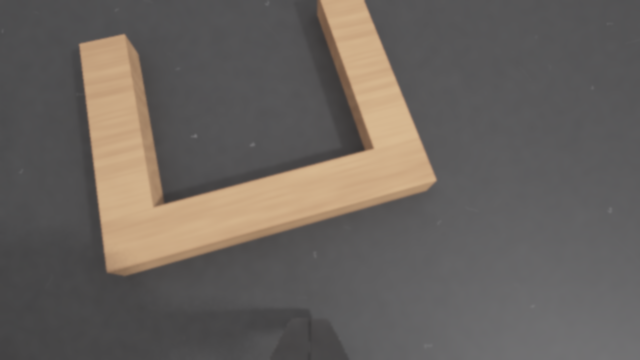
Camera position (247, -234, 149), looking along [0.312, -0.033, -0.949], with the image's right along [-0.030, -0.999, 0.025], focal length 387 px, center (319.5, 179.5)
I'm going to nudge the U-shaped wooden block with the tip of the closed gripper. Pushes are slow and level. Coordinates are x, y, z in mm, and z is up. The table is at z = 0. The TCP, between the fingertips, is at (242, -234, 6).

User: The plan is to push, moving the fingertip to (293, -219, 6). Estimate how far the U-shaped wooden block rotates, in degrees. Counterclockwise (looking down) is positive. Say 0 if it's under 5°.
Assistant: 0

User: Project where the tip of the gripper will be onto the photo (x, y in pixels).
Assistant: (268, 184)

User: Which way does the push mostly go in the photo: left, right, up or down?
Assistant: up

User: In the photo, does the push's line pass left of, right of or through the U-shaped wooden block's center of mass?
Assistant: Through it
